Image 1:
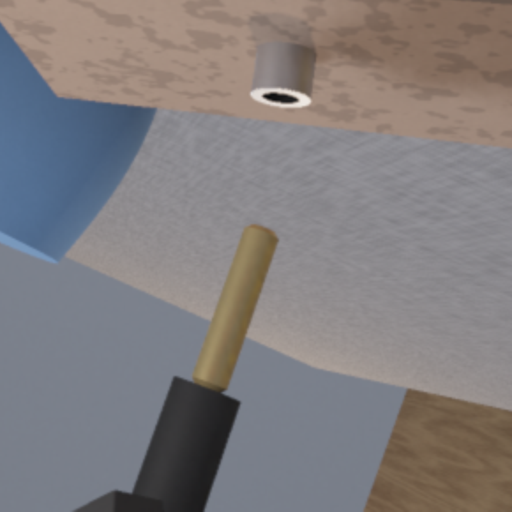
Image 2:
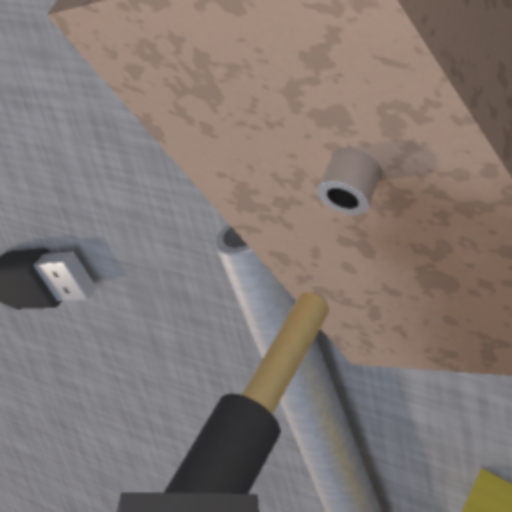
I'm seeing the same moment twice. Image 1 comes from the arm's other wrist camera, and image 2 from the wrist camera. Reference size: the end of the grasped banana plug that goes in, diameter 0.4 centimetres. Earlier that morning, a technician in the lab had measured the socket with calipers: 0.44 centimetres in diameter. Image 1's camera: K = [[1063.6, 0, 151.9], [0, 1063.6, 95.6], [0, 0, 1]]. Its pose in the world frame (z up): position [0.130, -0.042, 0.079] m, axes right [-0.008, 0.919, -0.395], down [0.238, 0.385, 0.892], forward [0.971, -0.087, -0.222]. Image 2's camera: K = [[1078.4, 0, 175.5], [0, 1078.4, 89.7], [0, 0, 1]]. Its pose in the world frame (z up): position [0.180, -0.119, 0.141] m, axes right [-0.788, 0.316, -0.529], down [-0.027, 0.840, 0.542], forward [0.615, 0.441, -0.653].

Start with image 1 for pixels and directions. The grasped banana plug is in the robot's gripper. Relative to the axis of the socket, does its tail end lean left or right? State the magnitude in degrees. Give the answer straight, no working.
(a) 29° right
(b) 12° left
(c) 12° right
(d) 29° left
b
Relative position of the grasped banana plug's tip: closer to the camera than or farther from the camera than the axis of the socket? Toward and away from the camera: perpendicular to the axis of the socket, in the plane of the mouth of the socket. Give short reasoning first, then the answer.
Image 1: tip at (263, 228), socket at (280, 97)
Image 2: tip at (315, 301), socket at (342, 198)
Let g be the gap along the axis, d the offset away from image 1's camera, and s the offset to the right in image 1
s ≈ 0.0 mm
In image 1 it looks 14.5 mm out along the axis: 0.96 g + 0.29 d = 14.5
In image 2 it looks 1.6 mm across the axis (right is positive): -0.78 d + 0.62 s = 1.6
Solving: g = 15.7 mm, d = -2.1 mm
=> Closer
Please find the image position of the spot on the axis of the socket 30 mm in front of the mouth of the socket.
(246, 362)
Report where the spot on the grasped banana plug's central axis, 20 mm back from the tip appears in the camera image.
(201, 407)
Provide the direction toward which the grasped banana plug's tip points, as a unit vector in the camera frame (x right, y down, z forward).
[0.35, -0.90, 0.26]
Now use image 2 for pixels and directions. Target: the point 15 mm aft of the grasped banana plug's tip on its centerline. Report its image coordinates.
(261, 396)
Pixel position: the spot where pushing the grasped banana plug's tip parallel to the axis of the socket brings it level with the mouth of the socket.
(356, 198)
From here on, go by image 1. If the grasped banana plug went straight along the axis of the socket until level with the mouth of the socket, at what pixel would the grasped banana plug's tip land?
(281, 92)
